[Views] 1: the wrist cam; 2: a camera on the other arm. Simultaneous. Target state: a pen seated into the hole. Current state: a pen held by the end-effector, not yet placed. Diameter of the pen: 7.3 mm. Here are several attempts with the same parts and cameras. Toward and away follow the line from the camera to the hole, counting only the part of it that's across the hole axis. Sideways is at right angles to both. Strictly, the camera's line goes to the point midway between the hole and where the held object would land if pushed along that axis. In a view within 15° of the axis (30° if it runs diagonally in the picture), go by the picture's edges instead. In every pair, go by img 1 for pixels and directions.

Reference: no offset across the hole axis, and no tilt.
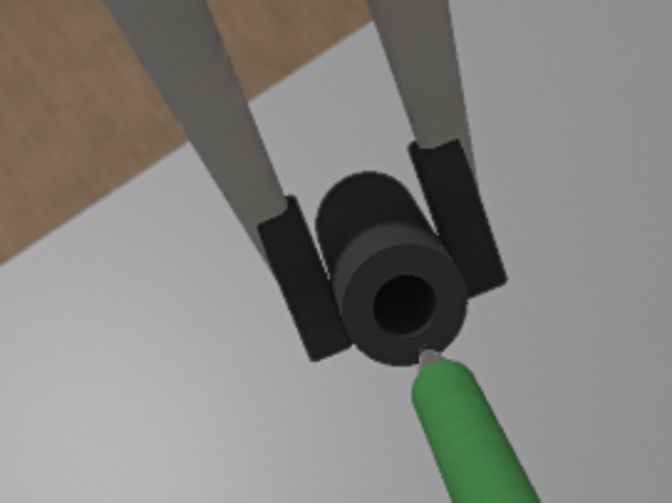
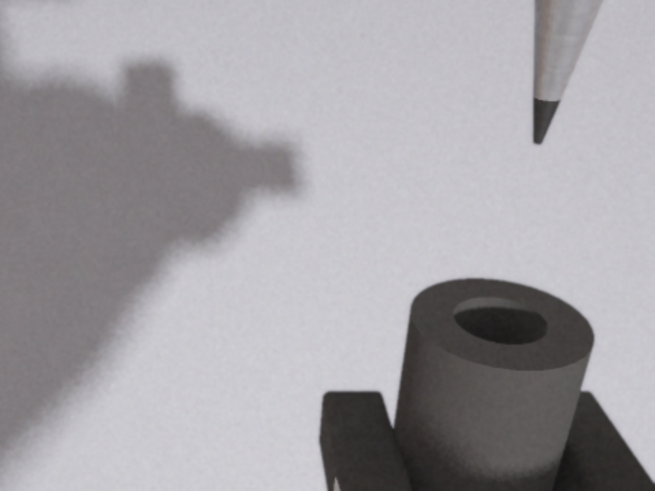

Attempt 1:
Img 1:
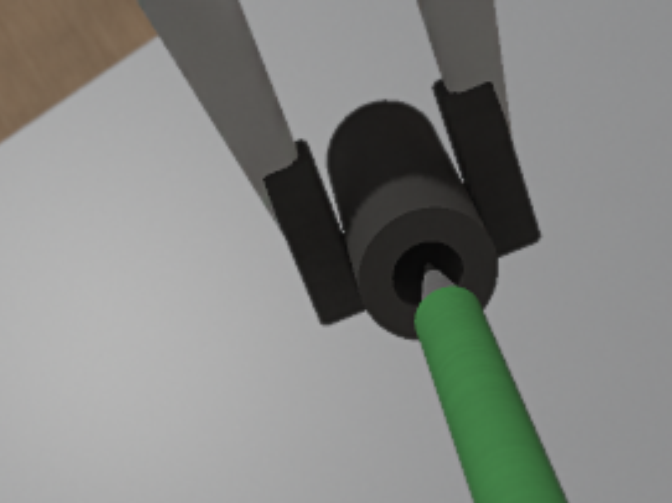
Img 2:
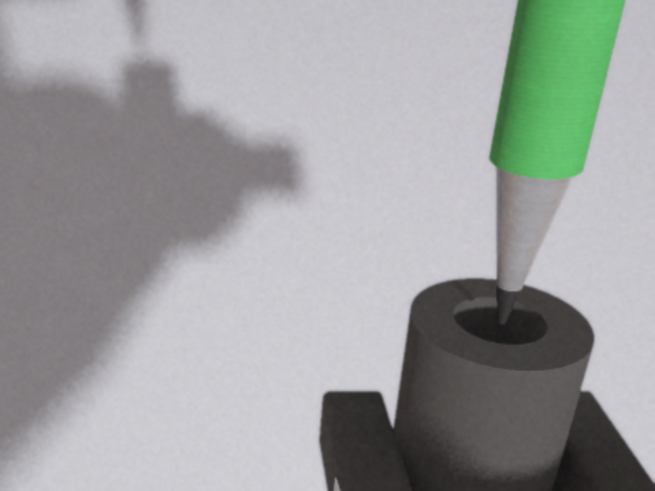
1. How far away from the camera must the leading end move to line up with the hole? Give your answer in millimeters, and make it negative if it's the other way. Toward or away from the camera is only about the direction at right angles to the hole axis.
1.3

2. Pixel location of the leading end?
[428, 266]

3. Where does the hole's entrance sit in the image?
[428, 275]

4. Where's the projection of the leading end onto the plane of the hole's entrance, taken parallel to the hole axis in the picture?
[427, 264]

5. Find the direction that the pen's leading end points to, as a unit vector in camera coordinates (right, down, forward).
[-0.02, -0.56, 0.83]

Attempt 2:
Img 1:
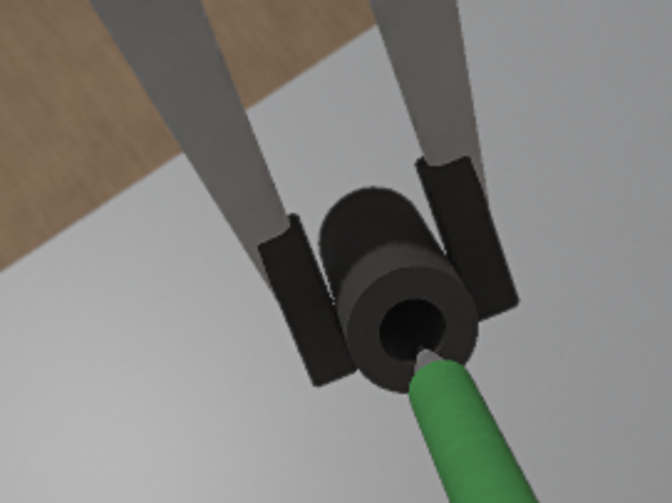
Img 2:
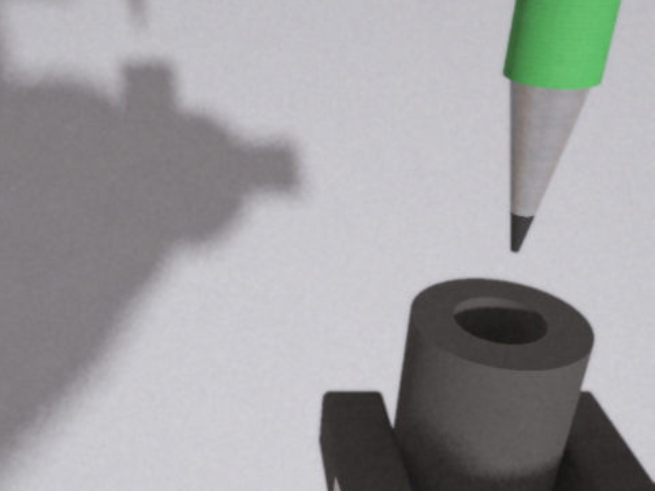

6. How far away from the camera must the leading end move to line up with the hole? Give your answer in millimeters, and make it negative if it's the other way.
0.2

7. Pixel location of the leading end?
[421, 348]

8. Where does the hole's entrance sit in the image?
[412, 331]

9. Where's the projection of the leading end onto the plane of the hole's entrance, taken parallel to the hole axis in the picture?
[412, 330]

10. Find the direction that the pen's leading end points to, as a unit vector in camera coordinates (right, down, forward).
[-0.02, -0.47, 0.88]
